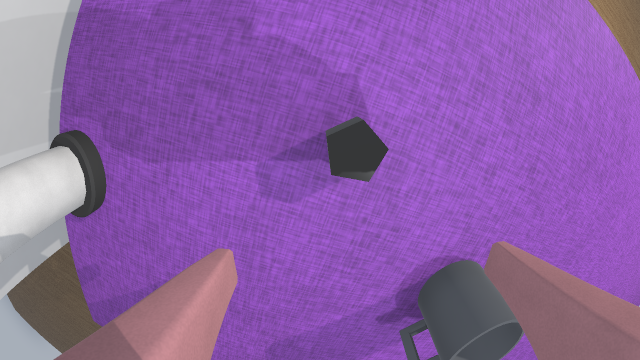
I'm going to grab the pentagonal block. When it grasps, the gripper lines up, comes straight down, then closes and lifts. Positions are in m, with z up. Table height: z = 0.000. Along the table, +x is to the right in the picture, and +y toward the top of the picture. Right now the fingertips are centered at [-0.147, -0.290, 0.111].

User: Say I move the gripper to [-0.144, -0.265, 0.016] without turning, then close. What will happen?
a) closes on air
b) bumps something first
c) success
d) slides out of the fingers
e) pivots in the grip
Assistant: c

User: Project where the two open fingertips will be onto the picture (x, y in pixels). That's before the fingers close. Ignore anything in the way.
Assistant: [278, 144] and [421, 147]
